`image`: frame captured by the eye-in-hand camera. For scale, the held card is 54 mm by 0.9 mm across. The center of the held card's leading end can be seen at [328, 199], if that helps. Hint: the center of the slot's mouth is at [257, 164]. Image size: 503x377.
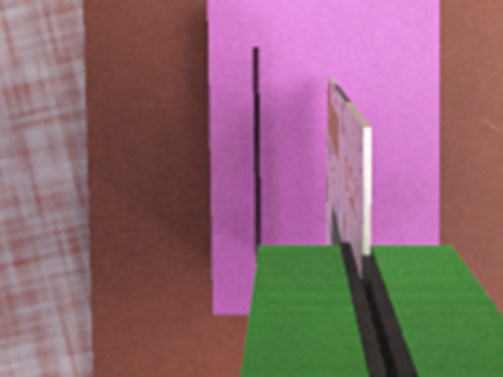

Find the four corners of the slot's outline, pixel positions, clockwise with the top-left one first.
[252, 50], [258, 50], [261, 276], [255, 276]
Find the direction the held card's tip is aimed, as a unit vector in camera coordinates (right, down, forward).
[0.00, -0.12, 0.99]
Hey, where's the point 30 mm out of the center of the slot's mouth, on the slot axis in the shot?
[247, 183]
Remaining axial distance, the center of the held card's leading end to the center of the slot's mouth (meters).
Can't tell exactly from nearly end-on: roughly 0.0000 to 0.0160 m. A side view would settle it.
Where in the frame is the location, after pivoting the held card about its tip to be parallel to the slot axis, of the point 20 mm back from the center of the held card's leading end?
[330, 216]
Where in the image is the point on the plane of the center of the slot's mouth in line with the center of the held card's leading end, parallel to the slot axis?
[327, 190]
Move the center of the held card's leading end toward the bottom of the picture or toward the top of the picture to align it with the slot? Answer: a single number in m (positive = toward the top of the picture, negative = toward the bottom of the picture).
0.0061
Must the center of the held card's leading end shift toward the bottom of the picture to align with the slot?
No
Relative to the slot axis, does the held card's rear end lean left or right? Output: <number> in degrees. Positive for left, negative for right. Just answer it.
-1
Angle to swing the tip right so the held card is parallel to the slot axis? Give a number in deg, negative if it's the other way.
1
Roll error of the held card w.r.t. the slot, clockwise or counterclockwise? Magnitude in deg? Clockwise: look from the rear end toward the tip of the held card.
Clockwise, 1°
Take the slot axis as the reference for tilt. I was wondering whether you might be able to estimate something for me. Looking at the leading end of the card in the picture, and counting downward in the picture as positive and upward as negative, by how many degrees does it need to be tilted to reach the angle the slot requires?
+3°
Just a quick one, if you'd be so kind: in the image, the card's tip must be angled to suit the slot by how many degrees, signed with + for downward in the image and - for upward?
+3°
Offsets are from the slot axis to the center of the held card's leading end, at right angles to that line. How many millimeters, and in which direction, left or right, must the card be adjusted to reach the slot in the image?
16.3 mm, left
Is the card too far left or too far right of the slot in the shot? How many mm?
Right, 16.3 mm
